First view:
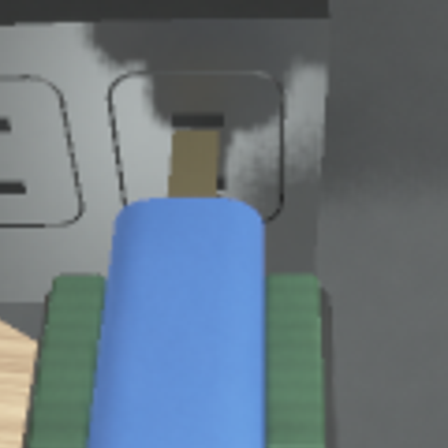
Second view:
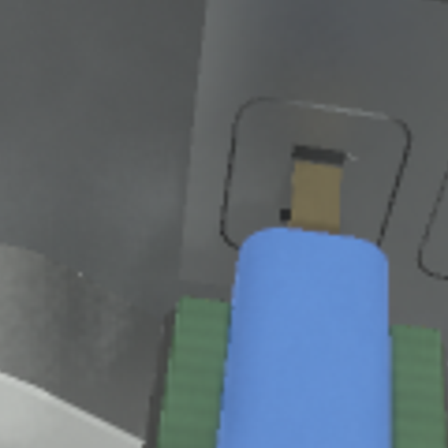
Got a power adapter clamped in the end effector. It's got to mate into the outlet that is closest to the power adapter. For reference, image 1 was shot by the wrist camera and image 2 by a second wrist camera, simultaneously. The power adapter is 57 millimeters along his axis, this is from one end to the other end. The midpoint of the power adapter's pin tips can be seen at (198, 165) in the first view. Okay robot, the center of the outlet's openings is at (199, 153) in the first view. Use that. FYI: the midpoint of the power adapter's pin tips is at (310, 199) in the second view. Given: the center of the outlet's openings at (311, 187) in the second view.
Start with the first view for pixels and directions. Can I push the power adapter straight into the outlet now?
Yes. It's lined up and straight, so slide it straight in.
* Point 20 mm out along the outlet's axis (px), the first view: (192, 256)
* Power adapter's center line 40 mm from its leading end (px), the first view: (184, 400)
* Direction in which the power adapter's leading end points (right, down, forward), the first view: [0.00, -0.80, 0.60]
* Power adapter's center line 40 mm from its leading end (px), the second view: (297, 435)
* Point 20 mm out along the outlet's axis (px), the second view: (305, 291)
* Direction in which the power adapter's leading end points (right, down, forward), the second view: [0.00, -0.80, 0.60]
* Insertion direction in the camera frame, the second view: [0.00, -0.80, 0.60]
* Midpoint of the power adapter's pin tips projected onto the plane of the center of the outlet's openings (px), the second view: (311, 187)
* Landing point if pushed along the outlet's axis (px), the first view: (199, 153)
